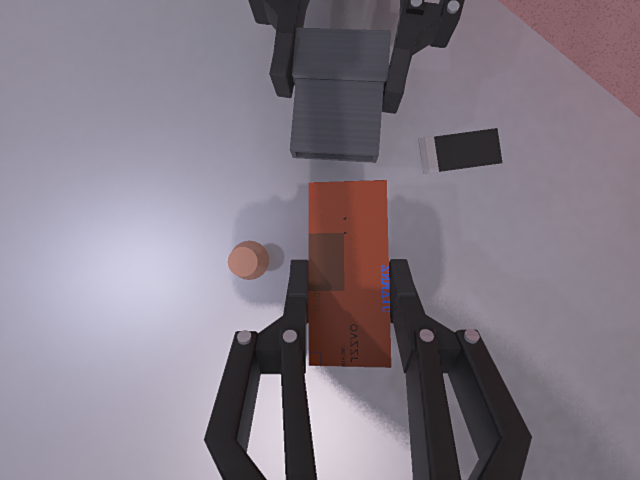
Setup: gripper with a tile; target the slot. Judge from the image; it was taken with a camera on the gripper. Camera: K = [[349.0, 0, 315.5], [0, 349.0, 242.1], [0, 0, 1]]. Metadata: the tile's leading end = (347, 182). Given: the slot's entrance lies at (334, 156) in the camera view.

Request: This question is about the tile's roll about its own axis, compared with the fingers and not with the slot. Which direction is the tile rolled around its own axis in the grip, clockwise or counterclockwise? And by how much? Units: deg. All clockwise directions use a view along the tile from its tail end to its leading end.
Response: 6° counterclockwise
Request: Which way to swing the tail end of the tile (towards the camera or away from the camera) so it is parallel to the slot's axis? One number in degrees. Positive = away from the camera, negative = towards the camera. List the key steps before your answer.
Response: If it were straight, the tile would be seen about 76° from end-on
It's seen about 75° from end-on
Its tail end leans 76 - 75 = 1° towards the camera, so its leading end points away from the camera
Final answer: 1
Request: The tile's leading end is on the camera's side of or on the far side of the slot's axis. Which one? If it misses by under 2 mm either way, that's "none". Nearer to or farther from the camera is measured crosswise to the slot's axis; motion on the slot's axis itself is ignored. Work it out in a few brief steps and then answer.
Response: Leading end at (347, 182), slot at (334, 156)
Gap along the axis ≈ 11.3 mm
Pushed straight in, it lands at (349, 157)
Its miss has a component of 0.0 px towards the camera
Scale that way ≈ 0.74 px/mm
Offset = 0.0 / 0.74 = 0.0 mm
Final answer: none
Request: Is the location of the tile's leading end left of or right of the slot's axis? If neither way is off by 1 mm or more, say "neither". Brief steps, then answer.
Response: Leading end at (347, 182), slot at (334, 156)
Gap along the axis ≈ 11.3 mm
Pushed straight in, it lands at (349, 157)
Its miss has a component of 15.1 px right
Scale that way ≈ 2.3 px/mm
Offset = 15.1 / 2.3 = 6.6 mm
Final answer: right
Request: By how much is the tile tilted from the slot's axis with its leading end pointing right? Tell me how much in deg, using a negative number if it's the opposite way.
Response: -5
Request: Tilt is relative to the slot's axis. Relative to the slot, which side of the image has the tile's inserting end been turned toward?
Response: Left
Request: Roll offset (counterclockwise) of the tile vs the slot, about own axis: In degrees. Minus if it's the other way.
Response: 3
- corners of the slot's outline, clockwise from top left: (294, 151), (373, 156), (371, 161), (296, 156)
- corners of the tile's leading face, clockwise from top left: (308, 182), (386, 179), (385, 183), (310, 186)
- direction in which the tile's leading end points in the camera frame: [0.00, -0.99, 0.10]
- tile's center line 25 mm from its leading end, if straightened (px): (342, 240)
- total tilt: 5°
